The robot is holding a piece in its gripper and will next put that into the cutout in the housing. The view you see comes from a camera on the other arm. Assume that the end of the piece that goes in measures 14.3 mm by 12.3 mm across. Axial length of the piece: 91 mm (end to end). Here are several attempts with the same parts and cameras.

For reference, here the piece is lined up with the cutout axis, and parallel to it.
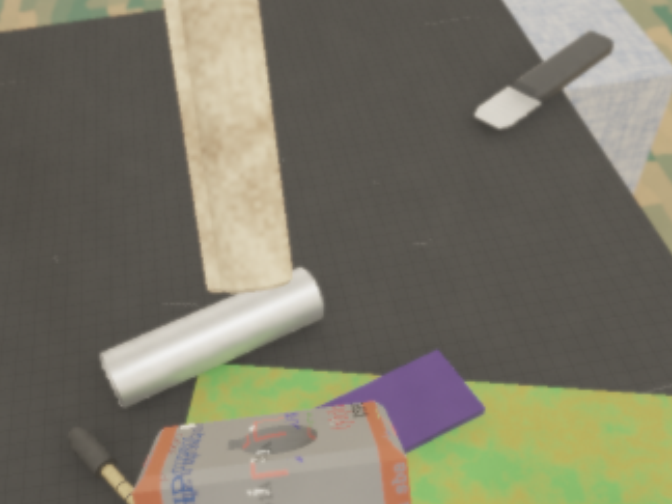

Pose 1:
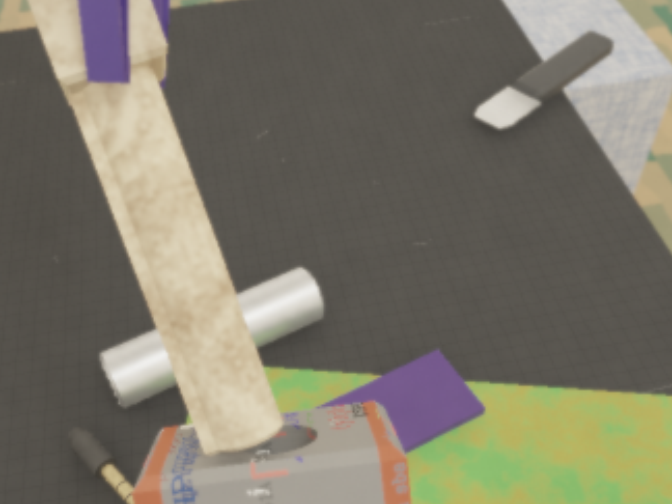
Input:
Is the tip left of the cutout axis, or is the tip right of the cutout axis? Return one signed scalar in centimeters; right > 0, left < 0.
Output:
-0.47
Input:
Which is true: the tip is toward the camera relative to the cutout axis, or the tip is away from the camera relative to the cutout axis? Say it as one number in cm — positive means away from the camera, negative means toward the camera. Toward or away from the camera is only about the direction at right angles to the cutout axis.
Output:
-0.26
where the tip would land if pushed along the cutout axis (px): (252, 448)
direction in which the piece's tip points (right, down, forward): [0.34, 0.94, 0.10]

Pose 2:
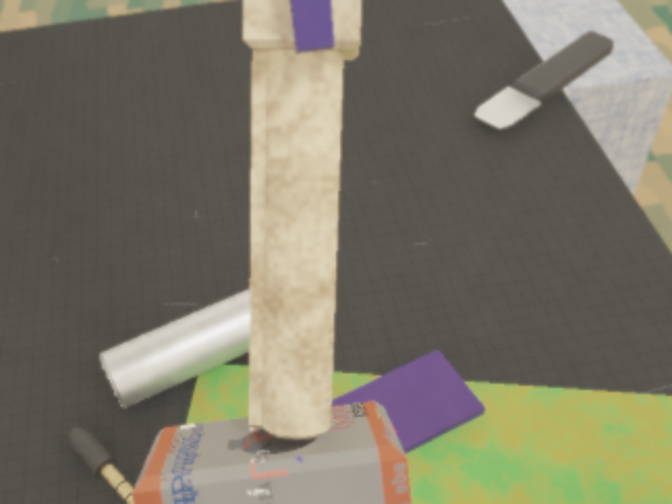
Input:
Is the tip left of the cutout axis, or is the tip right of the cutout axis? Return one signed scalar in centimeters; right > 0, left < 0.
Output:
0.33
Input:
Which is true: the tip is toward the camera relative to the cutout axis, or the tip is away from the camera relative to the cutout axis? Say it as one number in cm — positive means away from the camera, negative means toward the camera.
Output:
0.17
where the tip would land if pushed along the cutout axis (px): (296, 433)
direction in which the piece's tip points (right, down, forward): [-0.02, 0.98, 0.22]

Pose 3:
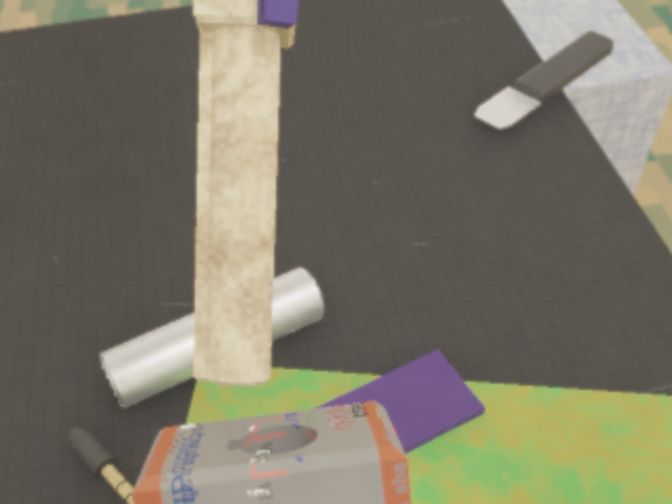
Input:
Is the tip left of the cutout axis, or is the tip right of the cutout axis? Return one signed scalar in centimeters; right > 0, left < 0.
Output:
-0.58
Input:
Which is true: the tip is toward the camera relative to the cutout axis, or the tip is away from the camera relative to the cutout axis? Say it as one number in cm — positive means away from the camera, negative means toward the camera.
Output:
1.25
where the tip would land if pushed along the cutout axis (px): (243, 421)
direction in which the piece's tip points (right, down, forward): [-0.03, 0.99, 0.10]

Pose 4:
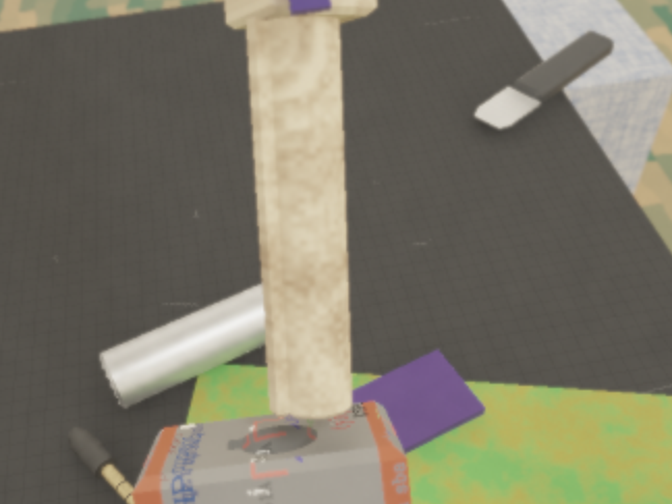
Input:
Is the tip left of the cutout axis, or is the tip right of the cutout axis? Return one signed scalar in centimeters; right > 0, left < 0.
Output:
0.74
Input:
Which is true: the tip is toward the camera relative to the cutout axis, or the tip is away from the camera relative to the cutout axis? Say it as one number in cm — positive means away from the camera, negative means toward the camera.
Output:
-0.05
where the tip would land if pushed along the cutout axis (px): (319, 434)
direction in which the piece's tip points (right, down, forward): [0.05, 0.97, 0.24]

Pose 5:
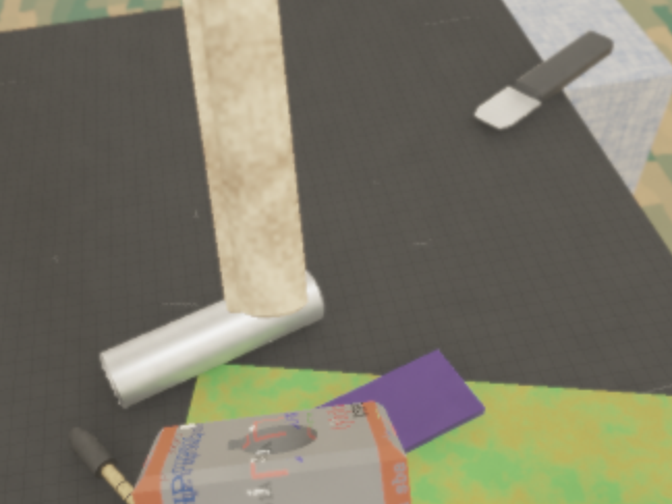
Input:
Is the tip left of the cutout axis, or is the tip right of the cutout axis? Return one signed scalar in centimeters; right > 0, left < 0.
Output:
0.24
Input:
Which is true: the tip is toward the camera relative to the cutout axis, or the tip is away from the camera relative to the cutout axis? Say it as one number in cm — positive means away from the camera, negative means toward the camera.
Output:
0.54
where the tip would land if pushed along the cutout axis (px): (289, 427)
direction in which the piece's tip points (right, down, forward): [0.11, 0.94, 0.33]

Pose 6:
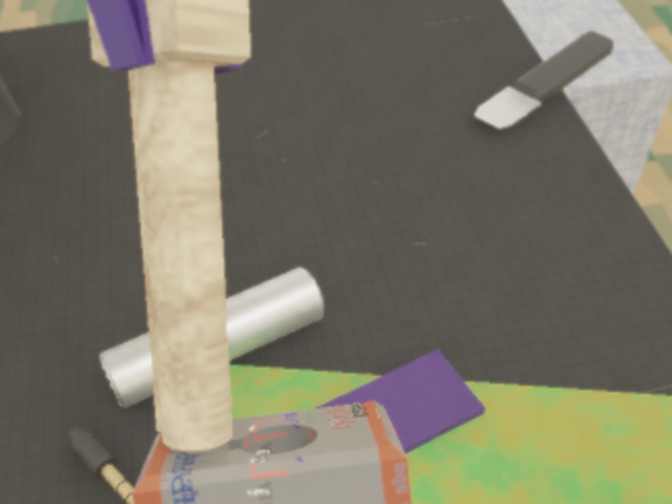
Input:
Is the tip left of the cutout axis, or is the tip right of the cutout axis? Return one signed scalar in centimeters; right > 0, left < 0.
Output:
-1.39
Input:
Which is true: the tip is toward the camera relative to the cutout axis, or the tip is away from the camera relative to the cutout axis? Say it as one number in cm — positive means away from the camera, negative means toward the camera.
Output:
0.23
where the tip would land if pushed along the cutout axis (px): (199, 447)
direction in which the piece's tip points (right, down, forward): [0.03, 0.97, 0.25]
